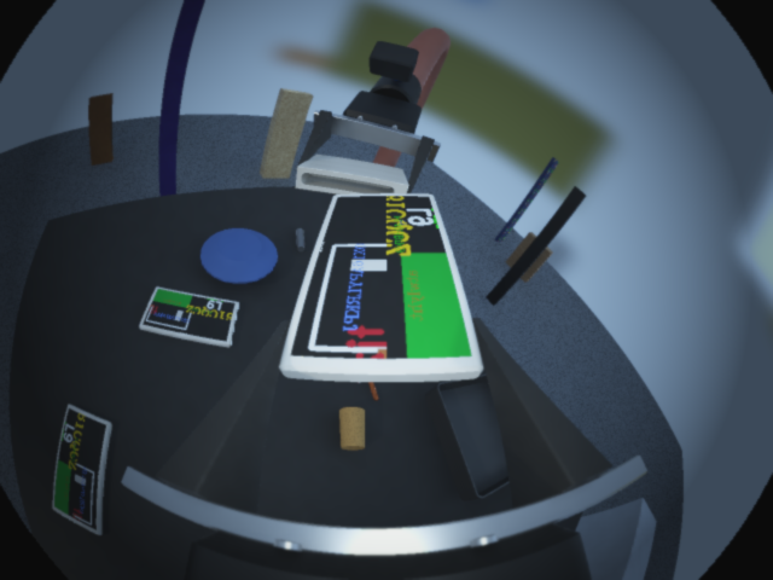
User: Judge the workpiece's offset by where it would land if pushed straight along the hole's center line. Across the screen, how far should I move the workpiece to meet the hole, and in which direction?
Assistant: 27.1 mm to the left

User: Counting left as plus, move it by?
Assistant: 27.1 mm

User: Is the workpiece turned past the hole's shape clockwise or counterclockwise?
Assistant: counterclockwise

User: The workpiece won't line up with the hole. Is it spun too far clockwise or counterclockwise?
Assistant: It's spun 12° too far counterclockwise.

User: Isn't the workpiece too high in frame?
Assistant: No

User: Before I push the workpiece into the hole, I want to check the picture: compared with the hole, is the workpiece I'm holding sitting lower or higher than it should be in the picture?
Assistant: lower

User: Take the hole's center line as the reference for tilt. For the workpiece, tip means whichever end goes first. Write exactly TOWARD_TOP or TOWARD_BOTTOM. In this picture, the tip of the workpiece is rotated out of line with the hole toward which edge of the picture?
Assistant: TOWARD_TOP
